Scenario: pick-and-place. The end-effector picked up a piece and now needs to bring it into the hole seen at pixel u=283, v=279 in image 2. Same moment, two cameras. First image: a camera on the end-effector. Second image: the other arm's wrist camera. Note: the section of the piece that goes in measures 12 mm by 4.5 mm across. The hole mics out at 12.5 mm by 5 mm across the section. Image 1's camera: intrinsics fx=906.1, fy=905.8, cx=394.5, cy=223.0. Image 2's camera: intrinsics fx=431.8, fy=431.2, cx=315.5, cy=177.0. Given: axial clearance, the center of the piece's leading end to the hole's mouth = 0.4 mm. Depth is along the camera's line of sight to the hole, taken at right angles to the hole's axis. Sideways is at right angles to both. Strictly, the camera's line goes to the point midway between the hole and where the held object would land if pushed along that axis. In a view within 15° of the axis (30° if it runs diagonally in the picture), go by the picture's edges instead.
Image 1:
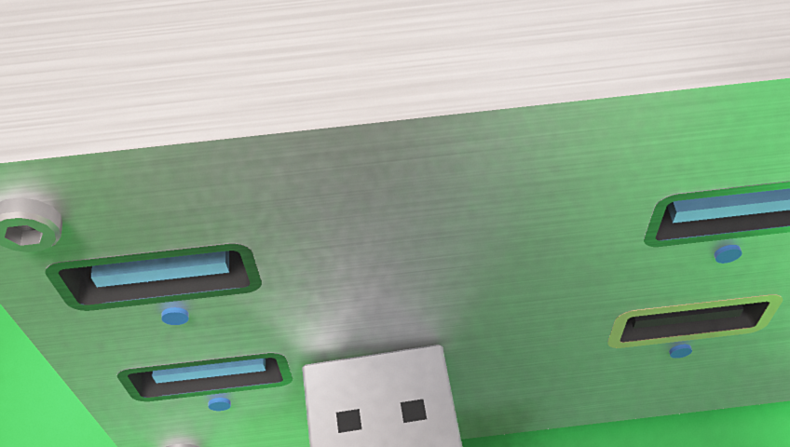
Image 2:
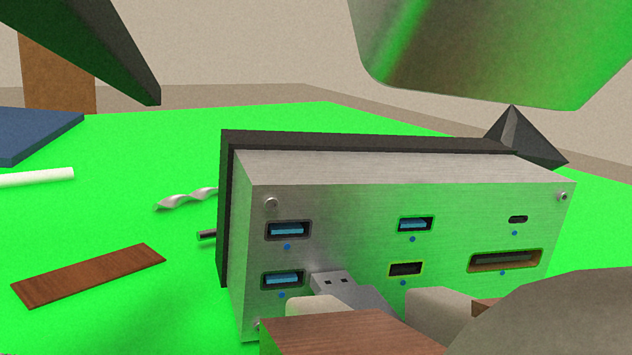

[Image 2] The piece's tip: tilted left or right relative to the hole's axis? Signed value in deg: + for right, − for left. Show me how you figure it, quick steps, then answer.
Tip at (327, 277)
10 mm back along its center line: (341, 296)
If it were straight, that would be at (339, 296)
The difference has a component of 1.4 px right
At about 3.44 px/mm, that's 1.4 / 3.44 = 0.4 mm
Its tail end leans asin(0.4 / 10) = 2° that way, so its tip points left
=> -2
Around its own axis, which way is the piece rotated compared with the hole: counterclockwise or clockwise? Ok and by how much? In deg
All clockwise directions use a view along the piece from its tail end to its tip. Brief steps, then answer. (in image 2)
Across its tip, its midline runs from (309, 279) to (345, 275)
Matched to the hole, that would run from (309, 279) to (345, 275)
So it's rolled about 0°
=> 0°
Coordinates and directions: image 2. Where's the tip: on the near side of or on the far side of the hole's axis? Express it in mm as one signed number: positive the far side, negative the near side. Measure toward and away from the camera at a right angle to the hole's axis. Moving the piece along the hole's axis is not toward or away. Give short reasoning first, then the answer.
Image 2: tip at (327, 277), hole at (283, 279)
Image 1: tip at (373, 365), hole at (207, 377)
Let g be the gap along the axis, d the offset away from image 2's camera, and s the offset to the right in image 2
s ≈ 12.2 mm
In image 2 it looks 5.5 mm out along the axis: 0.61 g + 0.79 d - 0.06 s = 5.5
In image 1 it looks -0.8 mm out along the axis: 0.9 g + 0.32 d - 0.29 s = -0.8
Solving: g = 0.3 mm, d = 7.6 mm
=> 7.6
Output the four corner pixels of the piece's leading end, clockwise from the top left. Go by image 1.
(301, 363), (442, 342), (442, 366), (307, 386)
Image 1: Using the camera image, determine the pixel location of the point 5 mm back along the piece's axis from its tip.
(381, 418)
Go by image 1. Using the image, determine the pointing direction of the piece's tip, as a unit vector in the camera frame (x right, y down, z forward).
[-0.15, -0.81, 0.57]
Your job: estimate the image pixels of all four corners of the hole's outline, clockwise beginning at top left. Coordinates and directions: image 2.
(263, 273), (303, 270), (302, 284), (262, 288)
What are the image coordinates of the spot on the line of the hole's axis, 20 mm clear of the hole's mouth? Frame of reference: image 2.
(302, 322)
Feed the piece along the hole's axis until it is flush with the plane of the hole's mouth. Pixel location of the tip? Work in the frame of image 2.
(327, 276)
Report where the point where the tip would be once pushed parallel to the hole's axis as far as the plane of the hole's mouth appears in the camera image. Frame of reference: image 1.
(373, 360)
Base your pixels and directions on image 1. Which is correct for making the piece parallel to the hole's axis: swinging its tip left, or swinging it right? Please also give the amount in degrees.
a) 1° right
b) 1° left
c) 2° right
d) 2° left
c
